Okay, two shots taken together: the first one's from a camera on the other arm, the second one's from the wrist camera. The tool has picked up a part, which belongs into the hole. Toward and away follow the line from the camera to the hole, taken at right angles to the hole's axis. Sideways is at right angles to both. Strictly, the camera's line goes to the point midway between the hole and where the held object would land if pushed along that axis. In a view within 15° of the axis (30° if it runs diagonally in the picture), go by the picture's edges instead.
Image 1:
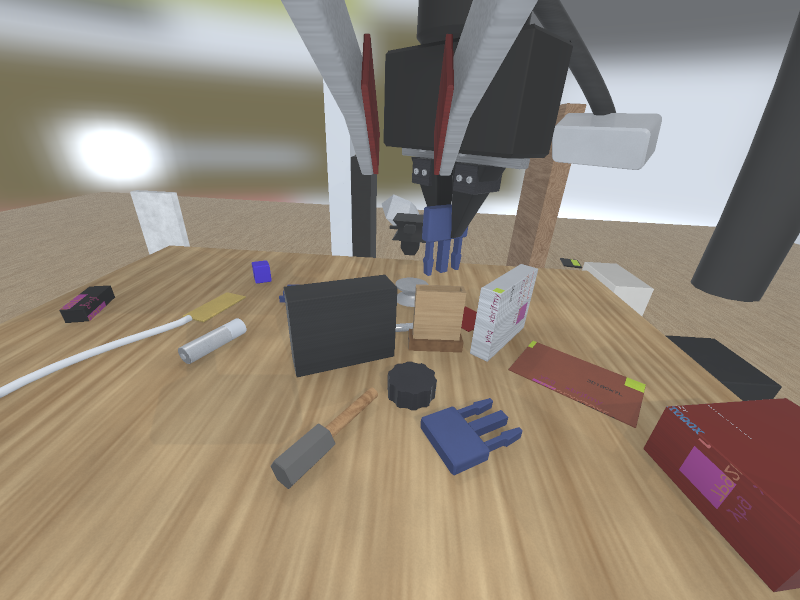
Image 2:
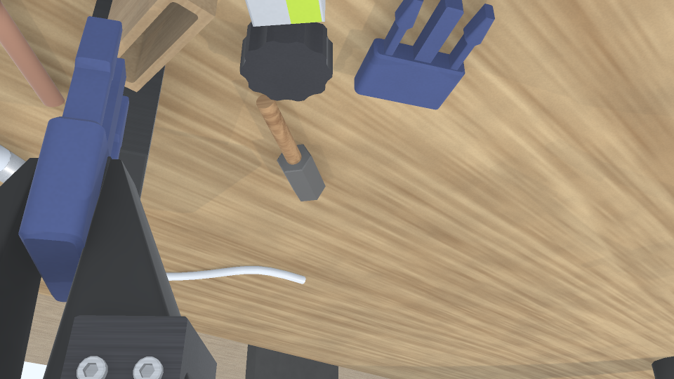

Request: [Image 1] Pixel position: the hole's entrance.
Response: [440, 288]
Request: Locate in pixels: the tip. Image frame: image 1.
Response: [441, 271]
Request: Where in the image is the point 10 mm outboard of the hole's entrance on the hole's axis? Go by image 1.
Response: [441, 276]
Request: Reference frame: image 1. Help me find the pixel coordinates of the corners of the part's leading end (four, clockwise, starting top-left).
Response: [423, 272], [453, 266], [458, 269], [427, 276]
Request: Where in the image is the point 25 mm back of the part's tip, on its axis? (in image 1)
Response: [444, 240]
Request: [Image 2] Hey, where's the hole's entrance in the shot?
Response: [150, 45]
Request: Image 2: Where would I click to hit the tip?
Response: [110, 64]
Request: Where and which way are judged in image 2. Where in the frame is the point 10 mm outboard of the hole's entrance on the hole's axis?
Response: [144, 77]
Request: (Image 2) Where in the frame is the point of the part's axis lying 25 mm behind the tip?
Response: [89, 157]
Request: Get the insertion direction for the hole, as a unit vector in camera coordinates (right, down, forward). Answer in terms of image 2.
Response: [0.00, -0.87, 0.49]
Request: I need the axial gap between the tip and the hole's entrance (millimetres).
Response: 11
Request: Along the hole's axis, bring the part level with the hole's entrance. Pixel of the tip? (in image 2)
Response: [119, 28]
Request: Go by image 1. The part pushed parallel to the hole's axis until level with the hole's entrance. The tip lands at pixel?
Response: [439, 284]
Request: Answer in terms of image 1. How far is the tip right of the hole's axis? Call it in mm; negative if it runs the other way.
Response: -1
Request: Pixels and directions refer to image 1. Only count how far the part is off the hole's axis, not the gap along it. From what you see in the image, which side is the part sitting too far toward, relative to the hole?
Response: The left
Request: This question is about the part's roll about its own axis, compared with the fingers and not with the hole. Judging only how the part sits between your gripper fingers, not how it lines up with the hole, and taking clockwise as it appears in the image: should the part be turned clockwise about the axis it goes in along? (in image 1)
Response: No
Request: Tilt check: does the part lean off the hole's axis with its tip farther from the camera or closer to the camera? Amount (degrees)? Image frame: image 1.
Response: 1.5° farther
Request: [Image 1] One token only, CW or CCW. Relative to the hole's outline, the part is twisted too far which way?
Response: CCW
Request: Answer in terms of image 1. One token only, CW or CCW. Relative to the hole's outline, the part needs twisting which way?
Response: CW
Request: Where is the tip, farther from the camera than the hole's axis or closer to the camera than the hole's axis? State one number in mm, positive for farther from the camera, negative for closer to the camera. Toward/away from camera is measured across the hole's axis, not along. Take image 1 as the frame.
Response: +8
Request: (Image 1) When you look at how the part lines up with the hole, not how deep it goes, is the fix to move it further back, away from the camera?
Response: No
